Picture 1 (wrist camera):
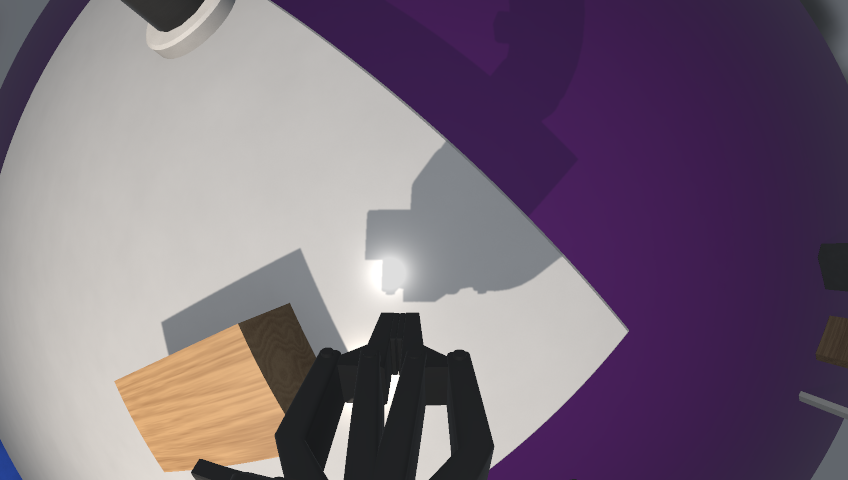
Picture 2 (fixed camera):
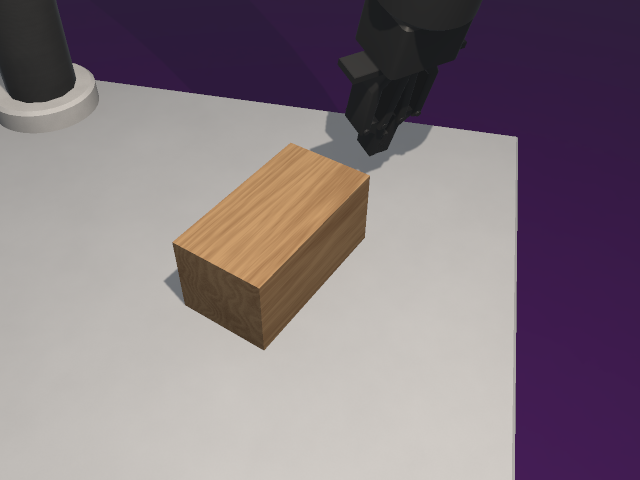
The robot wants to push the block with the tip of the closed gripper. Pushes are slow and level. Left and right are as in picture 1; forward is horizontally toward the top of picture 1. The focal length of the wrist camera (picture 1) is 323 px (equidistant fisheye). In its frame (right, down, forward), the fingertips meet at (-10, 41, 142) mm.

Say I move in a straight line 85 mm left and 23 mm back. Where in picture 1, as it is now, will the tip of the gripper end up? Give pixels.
(240, 361)

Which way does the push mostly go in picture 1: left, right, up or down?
left

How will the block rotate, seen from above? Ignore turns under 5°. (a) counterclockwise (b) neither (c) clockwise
a
